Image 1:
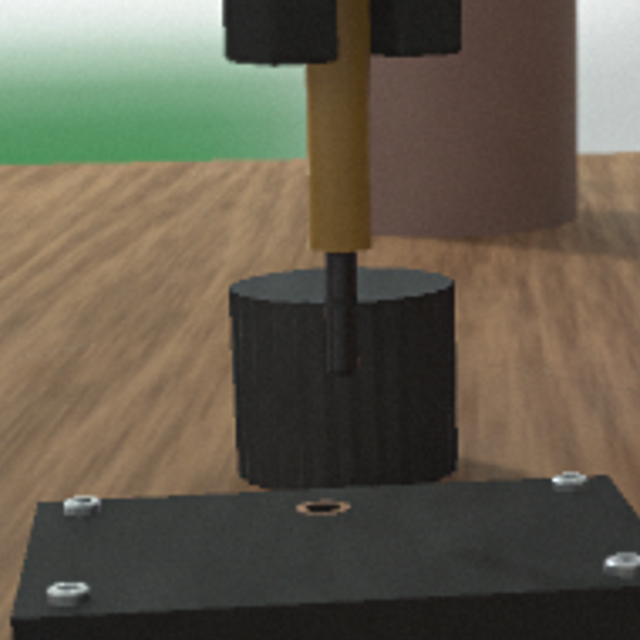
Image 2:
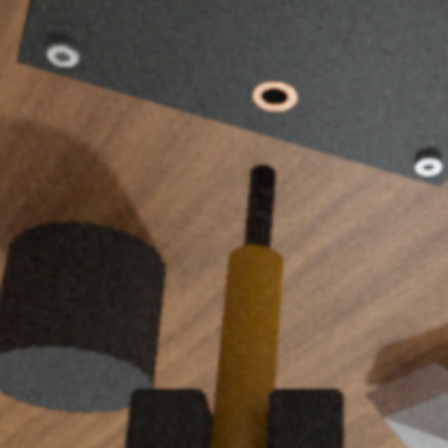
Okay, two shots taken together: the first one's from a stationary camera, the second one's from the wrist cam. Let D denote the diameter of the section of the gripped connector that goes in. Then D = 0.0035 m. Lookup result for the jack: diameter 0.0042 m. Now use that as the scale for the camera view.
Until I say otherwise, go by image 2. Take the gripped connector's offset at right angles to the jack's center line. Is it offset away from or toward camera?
Toward
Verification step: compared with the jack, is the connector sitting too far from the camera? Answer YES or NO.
NO
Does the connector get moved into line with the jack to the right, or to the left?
right
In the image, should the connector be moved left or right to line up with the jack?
Right
